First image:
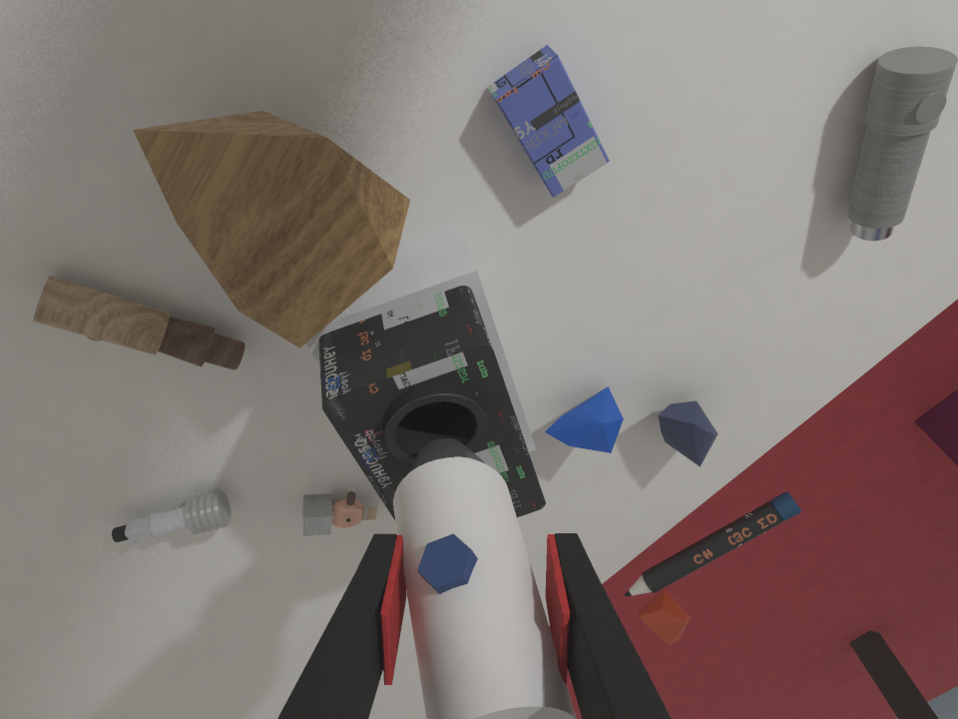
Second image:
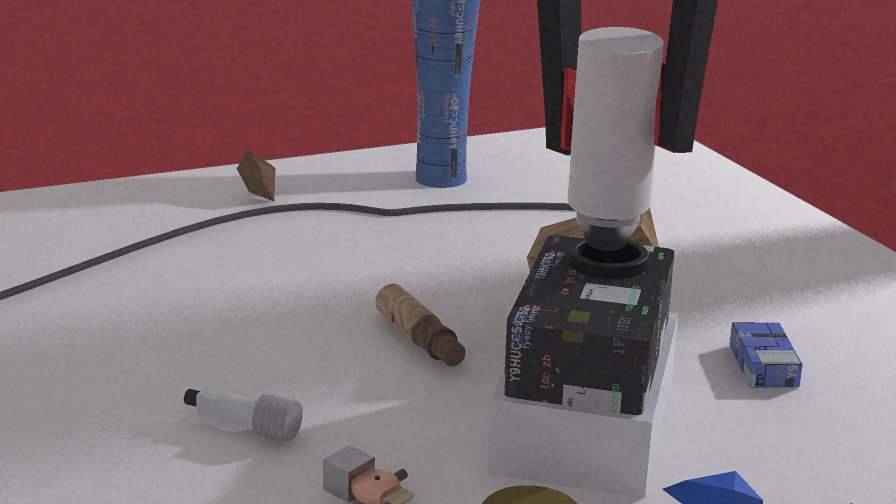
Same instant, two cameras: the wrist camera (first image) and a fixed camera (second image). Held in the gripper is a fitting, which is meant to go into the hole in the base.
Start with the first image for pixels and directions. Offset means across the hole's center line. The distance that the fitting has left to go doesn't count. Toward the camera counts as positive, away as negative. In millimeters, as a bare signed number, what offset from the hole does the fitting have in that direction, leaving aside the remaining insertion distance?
-5

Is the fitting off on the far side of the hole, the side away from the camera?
Yes
